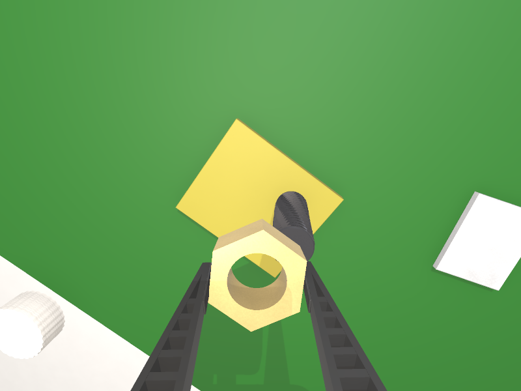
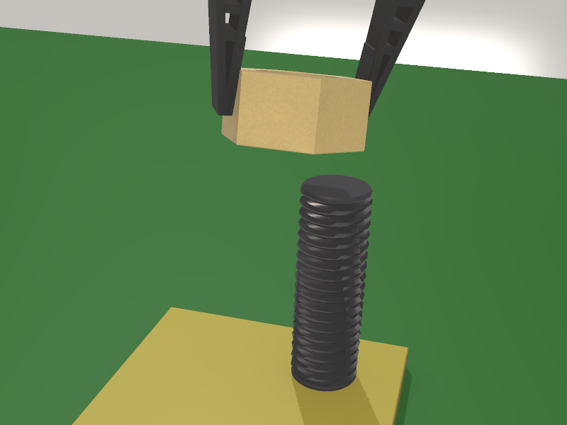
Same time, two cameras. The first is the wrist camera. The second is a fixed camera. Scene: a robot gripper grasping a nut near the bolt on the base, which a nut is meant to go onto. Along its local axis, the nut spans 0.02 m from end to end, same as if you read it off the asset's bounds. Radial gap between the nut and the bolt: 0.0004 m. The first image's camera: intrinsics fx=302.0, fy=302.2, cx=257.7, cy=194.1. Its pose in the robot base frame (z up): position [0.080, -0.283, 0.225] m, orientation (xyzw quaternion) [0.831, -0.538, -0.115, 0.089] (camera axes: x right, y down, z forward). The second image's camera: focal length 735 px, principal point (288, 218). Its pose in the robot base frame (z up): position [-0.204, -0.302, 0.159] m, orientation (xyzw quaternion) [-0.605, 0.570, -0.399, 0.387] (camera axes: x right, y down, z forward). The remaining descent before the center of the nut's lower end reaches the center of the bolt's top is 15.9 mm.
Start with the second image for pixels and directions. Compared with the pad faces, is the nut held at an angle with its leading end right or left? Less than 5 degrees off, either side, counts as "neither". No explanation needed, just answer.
neither

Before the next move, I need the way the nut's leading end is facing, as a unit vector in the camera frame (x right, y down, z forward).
[-0.09, 0.97, 0.23]

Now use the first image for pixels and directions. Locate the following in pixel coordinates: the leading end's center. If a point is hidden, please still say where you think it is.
(256, 263)

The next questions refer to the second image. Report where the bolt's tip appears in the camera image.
(336, 185)

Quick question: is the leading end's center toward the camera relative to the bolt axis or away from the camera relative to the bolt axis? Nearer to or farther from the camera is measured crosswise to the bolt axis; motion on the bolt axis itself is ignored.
toward

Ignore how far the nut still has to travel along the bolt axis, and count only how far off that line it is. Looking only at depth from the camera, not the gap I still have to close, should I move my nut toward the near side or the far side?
Toward the far side.

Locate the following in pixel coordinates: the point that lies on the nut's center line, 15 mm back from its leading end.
(295, 92)

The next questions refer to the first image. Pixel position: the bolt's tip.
(292, 247)

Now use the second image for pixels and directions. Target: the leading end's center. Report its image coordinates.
(291, 142)

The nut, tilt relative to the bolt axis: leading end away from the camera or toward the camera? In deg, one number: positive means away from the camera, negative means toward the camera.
-9

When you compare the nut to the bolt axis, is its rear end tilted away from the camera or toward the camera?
away

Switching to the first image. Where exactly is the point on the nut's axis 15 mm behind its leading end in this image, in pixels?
(256, 276)

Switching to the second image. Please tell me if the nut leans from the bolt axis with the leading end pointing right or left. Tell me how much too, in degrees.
2 degrees left

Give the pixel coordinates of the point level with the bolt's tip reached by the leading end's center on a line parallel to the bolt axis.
(288, 192)

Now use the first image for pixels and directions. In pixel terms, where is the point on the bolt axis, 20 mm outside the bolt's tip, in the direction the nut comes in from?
(292, 266)

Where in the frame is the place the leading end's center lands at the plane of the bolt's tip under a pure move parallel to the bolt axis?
(259, 248)

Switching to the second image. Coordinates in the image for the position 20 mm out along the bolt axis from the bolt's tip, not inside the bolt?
(341, 124)
